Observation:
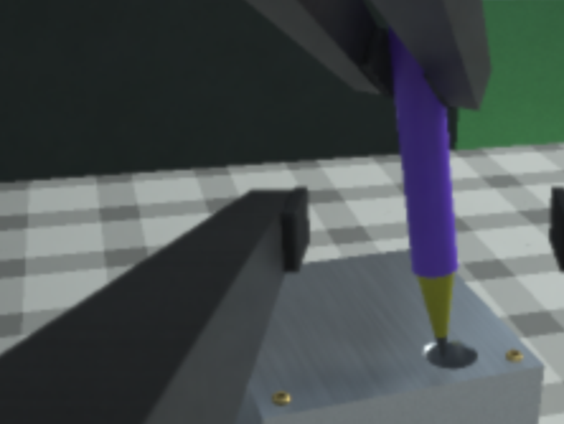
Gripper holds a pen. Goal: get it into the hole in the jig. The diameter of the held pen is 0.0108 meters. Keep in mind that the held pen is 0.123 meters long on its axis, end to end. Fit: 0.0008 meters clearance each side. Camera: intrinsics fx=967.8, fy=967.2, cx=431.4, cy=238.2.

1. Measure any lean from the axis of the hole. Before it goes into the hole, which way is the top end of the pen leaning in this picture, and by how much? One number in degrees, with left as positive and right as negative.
7.7°
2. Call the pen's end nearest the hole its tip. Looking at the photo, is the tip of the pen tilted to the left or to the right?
To the right.
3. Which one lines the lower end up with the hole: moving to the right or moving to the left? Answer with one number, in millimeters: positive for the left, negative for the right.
-1.8
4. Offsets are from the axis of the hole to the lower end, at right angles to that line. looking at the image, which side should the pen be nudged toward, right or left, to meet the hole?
right
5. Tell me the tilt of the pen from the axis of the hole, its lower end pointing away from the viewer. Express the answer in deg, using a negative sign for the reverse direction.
-3.3
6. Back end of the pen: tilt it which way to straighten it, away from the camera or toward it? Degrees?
Toward the camera, 3.3°
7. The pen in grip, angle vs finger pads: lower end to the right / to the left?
Right
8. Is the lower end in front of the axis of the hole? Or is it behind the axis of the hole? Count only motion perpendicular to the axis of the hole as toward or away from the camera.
In front
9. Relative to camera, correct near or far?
Far
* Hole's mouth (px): (450, 354)
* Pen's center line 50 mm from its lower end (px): (425, 154)
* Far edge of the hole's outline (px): (451, 341)
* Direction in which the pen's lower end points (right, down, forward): [0.08, 0.93, 0.35]
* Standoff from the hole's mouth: 1.7 mm
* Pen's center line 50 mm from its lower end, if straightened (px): (455, 158)
